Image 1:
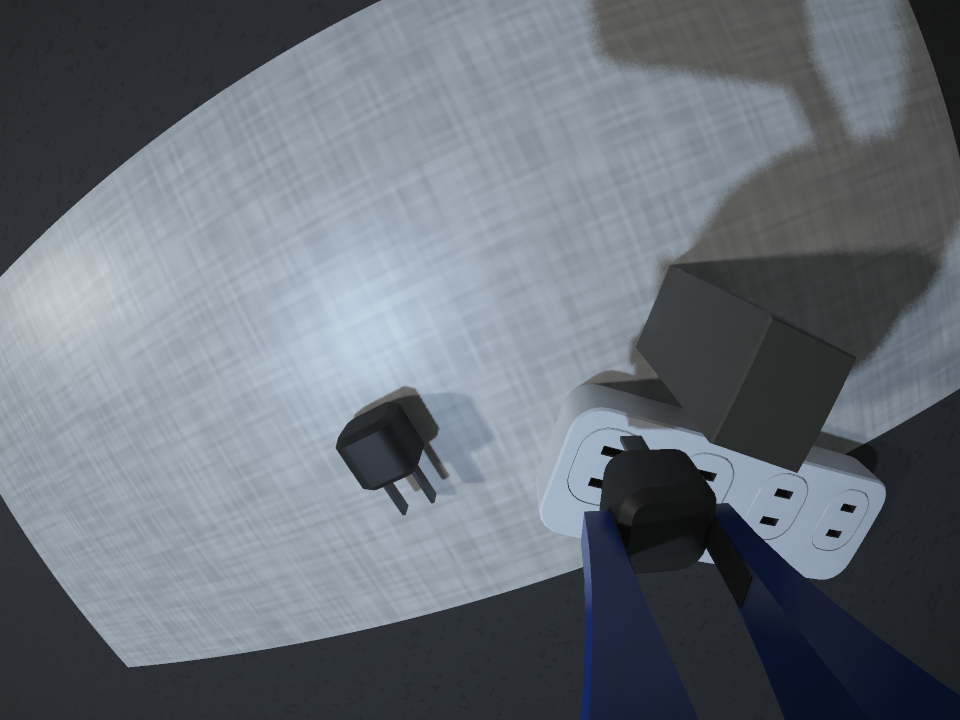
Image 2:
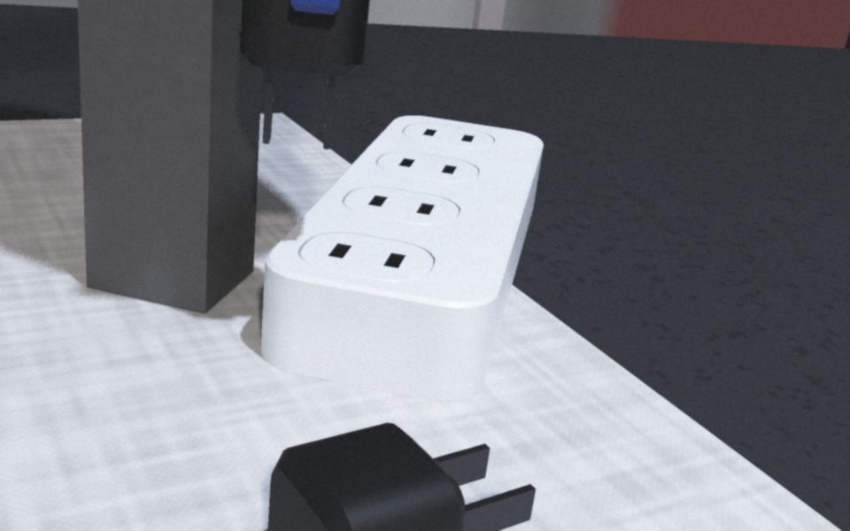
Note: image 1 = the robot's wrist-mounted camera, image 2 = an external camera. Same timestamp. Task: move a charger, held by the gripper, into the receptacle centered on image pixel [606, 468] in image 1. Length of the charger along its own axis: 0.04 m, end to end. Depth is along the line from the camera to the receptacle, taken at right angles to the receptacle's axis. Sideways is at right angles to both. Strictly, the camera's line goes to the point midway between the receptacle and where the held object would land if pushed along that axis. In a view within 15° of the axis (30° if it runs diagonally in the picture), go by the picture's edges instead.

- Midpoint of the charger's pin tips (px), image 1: (627, 457)
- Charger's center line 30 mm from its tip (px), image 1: (656, 514)
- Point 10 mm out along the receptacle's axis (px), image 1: (611, 483)
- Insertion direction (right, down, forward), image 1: [0.04, -0.30, 0.95]
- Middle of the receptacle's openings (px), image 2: (367, 255)
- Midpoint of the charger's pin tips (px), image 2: (296, 143)
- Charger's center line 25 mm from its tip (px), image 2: (305, 24)
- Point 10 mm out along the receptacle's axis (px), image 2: (371, 213)
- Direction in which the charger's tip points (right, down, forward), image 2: [-0.12, 0.93, 0.35]
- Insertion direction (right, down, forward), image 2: [-0.11, 0.91, 0.39]
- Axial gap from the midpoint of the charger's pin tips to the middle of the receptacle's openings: 25 mm
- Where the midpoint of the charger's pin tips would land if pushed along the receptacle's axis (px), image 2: (290, 249)
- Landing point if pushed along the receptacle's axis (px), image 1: (613, 422)
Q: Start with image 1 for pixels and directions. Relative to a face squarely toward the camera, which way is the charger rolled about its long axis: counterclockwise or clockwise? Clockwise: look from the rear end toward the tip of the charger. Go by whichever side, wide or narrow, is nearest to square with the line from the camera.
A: Clockwise
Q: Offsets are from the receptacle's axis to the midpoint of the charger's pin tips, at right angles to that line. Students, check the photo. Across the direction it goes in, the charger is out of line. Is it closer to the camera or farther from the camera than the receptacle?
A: Closer
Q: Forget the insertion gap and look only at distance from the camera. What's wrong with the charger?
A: Too close to the camera.
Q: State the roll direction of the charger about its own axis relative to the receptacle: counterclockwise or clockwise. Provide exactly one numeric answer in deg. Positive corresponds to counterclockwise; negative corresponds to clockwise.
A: 15
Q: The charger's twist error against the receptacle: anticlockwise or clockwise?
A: The twist error is anticlockwise.
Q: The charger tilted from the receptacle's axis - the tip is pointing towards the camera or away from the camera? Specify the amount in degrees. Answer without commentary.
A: Towards, 2 deg
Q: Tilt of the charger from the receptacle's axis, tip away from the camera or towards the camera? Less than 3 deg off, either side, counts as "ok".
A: ok
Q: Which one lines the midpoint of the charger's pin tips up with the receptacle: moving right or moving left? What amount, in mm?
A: Left, 7 mm
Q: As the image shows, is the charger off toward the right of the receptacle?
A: Yes
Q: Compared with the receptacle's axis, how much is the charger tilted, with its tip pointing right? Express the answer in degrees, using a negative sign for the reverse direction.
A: -2
